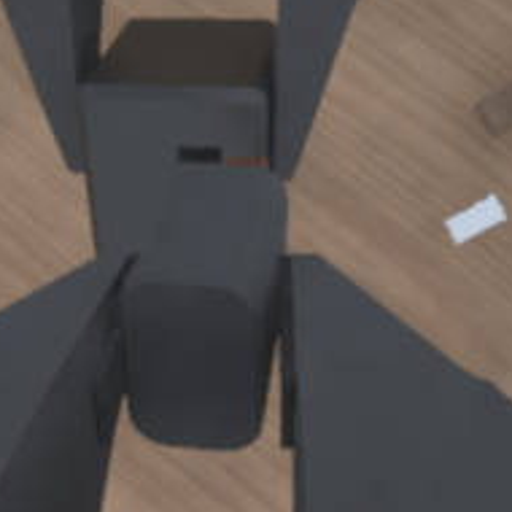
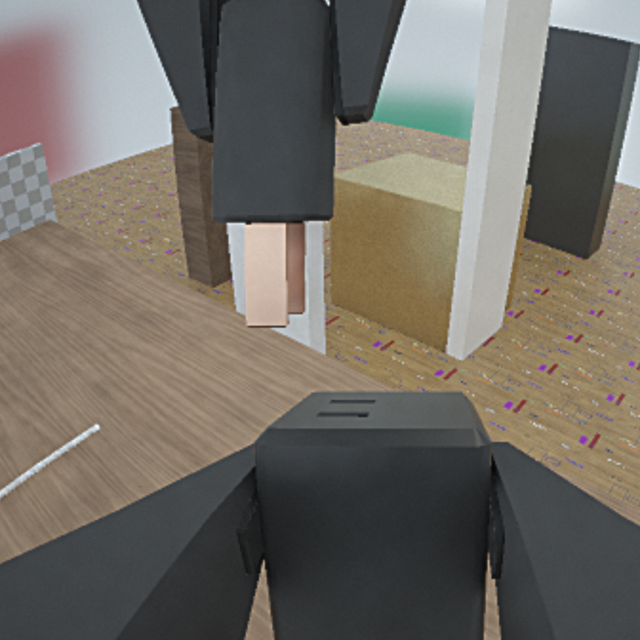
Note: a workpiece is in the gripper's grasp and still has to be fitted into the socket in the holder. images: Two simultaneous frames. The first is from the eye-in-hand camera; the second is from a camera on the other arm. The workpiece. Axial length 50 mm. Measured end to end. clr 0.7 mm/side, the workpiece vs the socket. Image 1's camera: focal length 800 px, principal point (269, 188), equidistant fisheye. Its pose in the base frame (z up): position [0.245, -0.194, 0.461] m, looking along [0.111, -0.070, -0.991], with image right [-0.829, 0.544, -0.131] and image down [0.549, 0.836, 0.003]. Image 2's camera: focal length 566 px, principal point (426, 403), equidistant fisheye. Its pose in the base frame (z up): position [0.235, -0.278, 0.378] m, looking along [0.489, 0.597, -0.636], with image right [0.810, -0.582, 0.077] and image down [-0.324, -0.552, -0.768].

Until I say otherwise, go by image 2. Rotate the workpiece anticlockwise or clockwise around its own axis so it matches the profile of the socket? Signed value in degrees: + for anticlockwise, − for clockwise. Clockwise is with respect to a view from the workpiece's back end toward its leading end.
-1
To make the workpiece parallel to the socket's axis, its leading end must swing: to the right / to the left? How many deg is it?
0°
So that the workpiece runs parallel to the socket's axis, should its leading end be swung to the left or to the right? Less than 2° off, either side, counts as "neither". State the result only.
neither
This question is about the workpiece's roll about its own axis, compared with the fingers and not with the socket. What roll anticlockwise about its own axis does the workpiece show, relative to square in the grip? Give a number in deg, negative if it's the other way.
0
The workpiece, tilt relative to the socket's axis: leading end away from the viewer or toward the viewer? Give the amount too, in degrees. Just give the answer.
8° away
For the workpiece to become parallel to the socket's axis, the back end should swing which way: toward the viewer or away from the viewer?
Away
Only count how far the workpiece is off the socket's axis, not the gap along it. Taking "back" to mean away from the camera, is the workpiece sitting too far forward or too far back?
too far forward
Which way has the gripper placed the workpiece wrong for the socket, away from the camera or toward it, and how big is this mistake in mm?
Toward the camera, 5.1 mm.
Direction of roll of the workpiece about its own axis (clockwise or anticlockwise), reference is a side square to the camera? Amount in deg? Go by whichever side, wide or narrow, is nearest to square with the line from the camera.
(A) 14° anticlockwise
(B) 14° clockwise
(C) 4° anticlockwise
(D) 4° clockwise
B
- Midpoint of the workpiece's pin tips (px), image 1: (247, 197)
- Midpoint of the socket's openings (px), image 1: (200, 185)
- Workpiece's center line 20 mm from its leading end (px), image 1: (229, 251)
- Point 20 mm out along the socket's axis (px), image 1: (183, 246)
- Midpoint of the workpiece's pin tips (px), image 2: (277, 320)
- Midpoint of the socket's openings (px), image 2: (348, 407)
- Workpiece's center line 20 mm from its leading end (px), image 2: (277, 195)
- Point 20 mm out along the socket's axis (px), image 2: (346, 291)
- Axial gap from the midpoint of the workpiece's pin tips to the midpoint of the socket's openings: 15.5 mm
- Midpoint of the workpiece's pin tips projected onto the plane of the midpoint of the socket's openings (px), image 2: (281, 415)
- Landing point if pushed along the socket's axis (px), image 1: (255, 153)
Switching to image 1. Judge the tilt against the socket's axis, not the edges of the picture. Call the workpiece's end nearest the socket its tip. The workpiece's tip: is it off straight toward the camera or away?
Away, by 7°.
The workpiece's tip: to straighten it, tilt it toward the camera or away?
Toward, by 7°.
